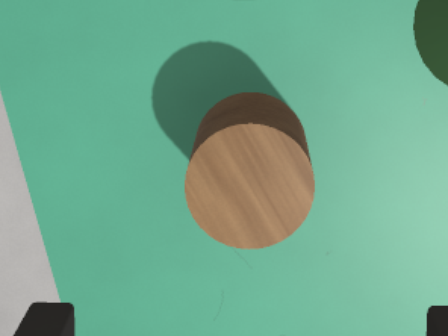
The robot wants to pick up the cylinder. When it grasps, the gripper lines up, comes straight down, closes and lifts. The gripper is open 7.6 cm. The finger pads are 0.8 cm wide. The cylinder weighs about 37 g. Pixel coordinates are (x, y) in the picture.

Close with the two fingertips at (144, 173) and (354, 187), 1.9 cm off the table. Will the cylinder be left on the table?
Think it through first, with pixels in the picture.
Way in: clear.
The fingers overlap it by 2.4 cm from their tips.
Width at the pads: 4.2 cm
Once gripped, the pads press on it about 10° from head-on.
Weight: about 37 g
Center of mass: (250, 165), 0.7 cm horizontally from the middle of where it's gripped
The pads can hold that.
Answer: No
